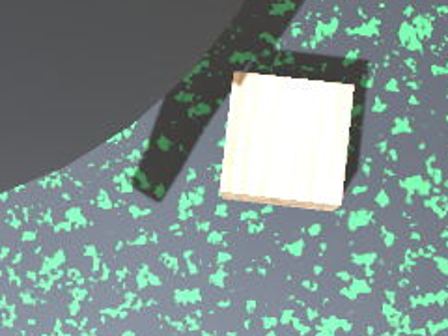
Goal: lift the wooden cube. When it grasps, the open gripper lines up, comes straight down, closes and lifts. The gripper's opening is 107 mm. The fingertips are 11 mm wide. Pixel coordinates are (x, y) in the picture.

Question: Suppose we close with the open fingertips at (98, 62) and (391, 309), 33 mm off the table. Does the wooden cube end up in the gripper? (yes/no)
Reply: no
